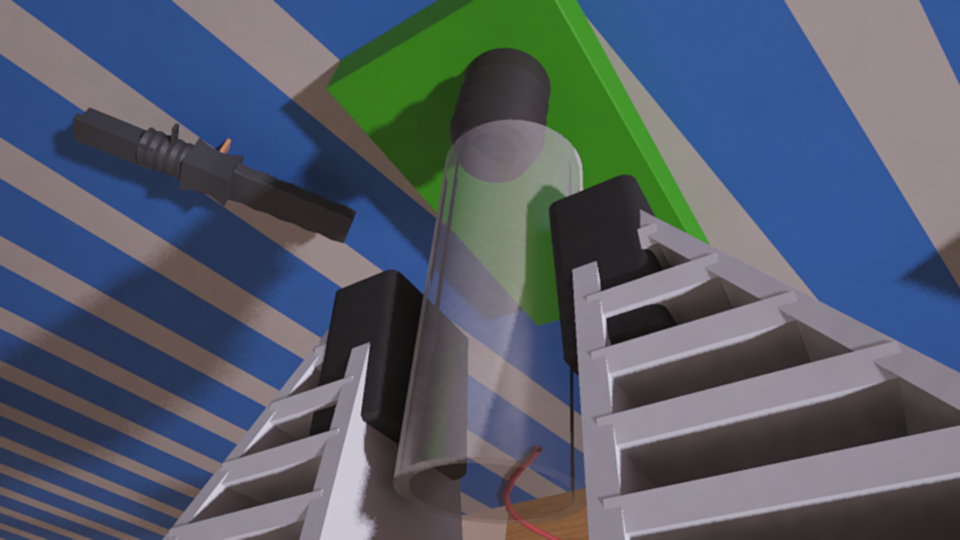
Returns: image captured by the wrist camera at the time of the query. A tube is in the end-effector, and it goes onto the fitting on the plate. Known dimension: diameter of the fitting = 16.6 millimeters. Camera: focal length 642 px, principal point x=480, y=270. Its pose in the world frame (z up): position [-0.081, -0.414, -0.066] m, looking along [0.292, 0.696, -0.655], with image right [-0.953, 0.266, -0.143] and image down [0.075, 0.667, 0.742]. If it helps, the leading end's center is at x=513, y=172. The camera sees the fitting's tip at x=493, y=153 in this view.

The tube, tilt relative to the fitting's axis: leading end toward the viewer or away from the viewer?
Toward
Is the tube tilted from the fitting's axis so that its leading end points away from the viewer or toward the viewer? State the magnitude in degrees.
Toward, 4°
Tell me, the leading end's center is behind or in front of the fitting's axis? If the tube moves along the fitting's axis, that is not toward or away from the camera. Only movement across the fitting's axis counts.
In front
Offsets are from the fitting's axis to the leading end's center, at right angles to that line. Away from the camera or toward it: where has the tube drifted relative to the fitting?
Toward it
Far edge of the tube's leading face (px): x=503, y=217
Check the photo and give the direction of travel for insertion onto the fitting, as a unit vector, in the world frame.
[0.00, 0.00, -1.00]
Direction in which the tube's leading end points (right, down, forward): [0.08, -0.79, 0.61]
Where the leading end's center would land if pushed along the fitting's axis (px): x=521, y=123
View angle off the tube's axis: 44°
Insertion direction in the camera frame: [0.14, -0.74, 0.66]
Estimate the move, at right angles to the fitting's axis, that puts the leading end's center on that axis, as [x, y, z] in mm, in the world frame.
[6.0, 5.0, 0.0]
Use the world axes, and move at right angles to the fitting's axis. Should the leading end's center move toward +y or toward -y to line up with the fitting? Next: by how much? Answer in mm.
+y, 5.0 mm
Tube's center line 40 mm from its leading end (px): x=495, y=428
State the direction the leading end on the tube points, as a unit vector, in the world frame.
[0.04, -0.08, -1.00]
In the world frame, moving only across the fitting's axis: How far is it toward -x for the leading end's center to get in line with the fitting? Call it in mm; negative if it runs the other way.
-6.0
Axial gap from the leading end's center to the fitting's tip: 12.2 mm
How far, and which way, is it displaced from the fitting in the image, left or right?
3.7 mm right
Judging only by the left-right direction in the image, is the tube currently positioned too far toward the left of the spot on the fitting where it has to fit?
No
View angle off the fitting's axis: 39°
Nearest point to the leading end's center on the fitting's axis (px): x=482, y=202
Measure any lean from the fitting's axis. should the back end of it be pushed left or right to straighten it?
left
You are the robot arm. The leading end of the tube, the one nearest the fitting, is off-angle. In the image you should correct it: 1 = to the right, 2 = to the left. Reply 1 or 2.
1
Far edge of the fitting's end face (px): x=488, y=182
